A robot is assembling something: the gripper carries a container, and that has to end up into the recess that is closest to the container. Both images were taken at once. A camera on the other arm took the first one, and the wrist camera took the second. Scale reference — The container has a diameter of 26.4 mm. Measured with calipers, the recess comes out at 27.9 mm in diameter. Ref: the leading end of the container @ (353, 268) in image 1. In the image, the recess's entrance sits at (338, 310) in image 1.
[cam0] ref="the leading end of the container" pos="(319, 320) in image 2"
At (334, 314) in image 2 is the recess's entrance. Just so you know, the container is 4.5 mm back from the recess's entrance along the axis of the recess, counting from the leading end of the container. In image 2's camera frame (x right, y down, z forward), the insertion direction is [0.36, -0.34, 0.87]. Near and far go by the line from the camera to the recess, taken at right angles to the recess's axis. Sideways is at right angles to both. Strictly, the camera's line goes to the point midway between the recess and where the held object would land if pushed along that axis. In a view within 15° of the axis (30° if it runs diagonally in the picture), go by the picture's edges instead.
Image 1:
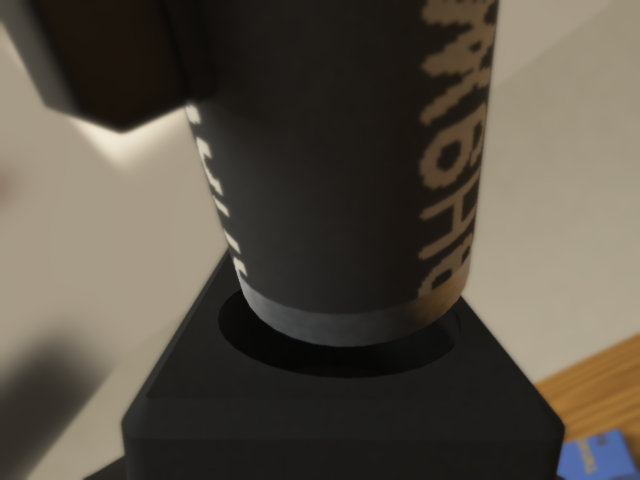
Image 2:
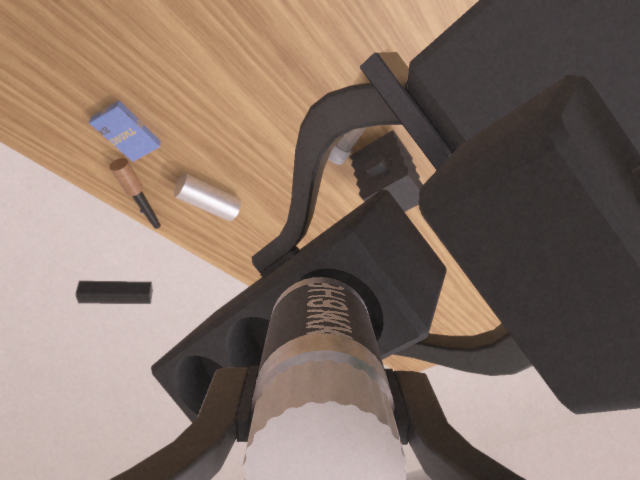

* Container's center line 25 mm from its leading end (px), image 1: (330, 51)
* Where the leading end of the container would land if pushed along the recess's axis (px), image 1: (351, 303)
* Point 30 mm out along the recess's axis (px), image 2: (289, 380)
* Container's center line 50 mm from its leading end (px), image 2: (323, 449)

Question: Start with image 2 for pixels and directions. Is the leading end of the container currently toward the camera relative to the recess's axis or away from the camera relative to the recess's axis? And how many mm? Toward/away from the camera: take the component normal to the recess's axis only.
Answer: Away, 1 mm

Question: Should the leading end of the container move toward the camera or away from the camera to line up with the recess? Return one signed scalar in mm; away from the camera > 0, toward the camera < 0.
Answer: -1
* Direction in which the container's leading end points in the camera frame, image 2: [-0.01, -0.25, 0.97]
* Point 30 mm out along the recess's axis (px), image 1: (347, 33)

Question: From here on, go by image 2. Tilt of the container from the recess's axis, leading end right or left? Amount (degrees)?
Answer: Left, 15°

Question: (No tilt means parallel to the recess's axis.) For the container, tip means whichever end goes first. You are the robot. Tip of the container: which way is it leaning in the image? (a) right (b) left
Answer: b
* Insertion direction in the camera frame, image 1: [-0.02, 0.96, 0.28]

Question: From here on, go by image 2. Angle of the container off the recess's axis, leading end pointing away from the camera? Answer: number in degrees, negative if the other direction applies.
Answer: 18
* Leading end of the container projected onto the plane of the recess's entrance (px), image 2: (325, 312)
